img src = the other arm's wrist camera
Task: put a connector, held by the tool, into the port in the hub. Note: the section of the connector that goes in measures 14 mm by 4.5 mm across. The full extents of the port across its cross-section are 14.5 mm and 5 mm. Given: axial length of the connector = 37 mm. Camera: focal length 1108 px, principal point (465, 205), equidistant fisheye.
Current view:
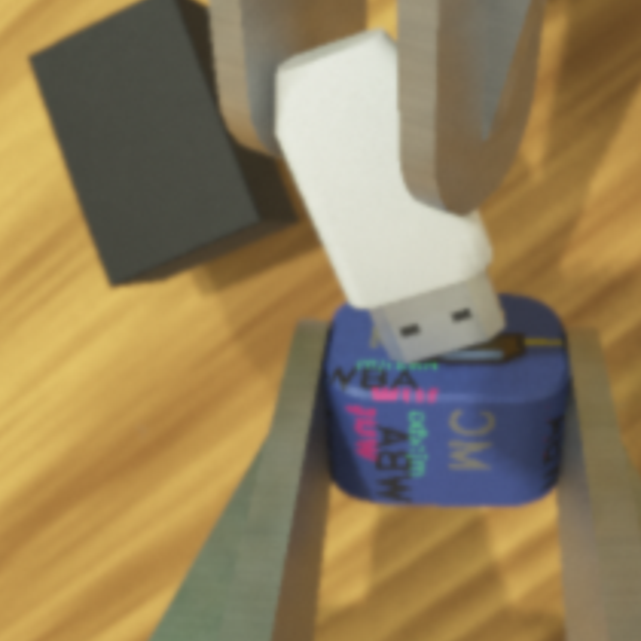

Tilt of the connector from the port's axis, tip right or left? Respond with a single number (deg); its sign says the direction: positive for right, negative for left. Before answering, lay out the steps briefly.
Tip at (448, 343)
30 mm back along its center line: (355, 112)
If it were straight, that would be at (454, 98)
The difference has a component of 99.1 px left
At about 9.53 px/mm, that's 99.1 / 9.53 = 10.4 mm
Its rear end leans asin(10.4 / 30) = 20° that way, so its tip points right
Final answer: 20

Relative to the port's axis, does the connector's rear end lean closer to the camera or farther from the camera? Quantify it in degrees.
0 degrees

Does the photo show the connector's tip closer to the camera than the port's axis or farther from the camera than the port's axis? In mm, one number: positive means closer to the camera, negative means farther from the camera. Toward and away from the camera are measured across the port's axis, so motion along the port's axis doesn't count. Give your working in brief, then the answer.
Tip at (448, 343), port at (456, 347)
Gap along the axis ≈ 2.5 mm
Pushed straight in, it lands at (447, 360)
Its miss has a component of 13.6 px closer to the camera
Scale that way ≈ 4.57 px/mm
Offset = 13.6 / 4.57 = 3.0 mm
Final answer: 3.0

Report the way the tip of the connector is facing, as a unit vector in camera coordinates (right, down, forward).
[0.32, 0.86, 0.40]

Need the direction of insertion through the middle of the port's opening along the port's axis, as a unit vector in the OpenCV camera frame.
[-0.03, 0.90, 0.43]

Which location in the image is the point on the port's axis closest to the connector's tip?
(456, 329)
